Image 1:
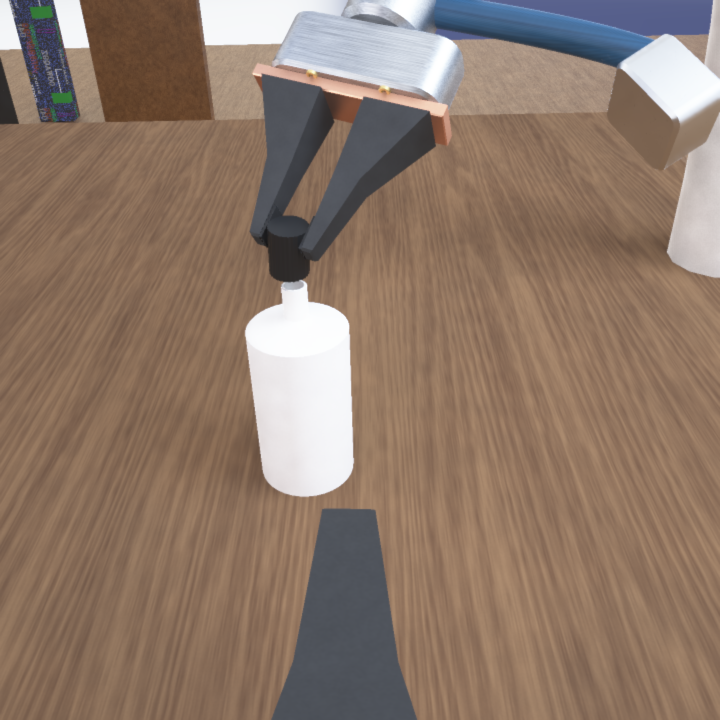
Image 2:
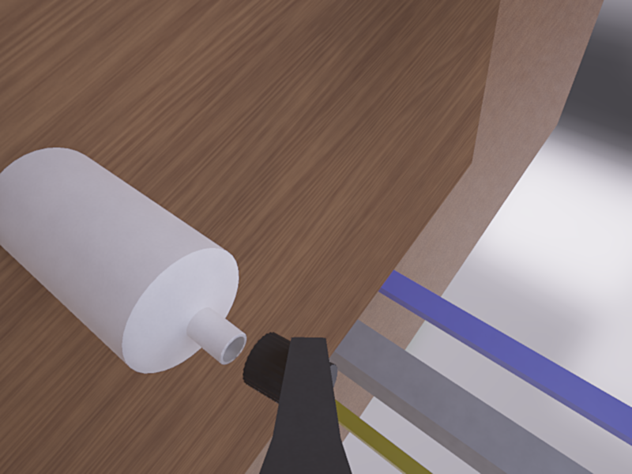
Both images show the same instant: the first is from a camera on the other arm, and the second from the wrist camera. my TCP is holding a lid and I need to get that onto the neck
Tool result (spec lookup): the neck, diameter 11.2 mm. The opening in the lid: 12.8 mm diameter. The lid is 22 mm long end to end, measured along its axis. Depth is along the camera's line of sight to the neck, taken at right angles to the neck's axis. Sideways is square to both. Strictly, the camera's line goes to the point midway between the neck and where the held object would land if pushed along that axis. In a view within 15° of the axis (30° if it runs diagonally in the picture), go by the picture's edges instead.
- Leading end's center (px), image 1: (289, 270)
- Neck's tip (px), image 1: (293, 285)
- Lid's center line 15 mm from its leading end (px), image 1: (288, 240)
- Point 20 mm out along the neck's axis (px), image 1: (290, 243)
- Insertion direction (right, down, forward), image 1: [0.02, 0.83, 0.56]
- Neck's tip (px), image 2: (233, 349)
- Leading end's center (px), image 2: (261, 358)
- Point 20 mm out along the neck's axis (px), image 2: (282, 388)
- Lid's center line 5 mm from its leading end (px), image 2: (274, 365)
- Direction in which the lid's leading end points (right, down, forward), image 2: [-0.84, -0.33, 0.43]
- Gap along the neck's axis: 8.5 mm
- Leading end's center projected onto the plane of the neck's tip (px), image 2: (241, 342)
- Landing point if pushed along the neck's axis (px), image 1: (291, 288)
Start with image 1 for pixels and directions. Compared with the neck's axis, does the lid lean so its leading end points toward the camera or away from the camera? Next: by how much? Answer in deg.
Away, 8 deg
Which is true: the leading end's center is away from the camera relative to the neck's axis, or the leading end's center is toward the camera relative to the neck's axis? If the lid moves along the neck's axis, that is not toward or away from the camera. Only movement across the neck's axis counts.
Toward
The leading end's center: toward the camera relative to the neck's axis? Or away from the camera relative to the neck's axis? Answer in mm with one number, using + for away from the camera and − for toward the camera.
-2.8
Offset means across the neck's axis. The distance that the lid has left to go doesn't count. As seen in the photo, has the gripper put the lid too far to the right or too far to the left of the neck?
It has put it too far to the left.
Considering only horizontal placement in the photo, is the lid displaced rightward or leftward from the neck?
It's displaced leftward.
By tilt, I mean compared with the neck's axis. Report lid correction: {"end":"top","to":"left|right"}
{"end":"top","to":"left"}
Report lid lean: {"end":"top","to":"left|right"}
{"end":"top","to":"right"}
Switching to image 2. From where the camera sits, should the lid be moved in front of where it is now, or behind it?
in front
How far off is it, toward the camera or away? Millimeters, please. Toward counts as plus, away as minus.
-1.2 mm
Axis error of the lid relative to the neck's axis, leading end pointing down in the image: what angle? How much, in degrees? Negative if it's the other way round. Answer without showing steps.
+7
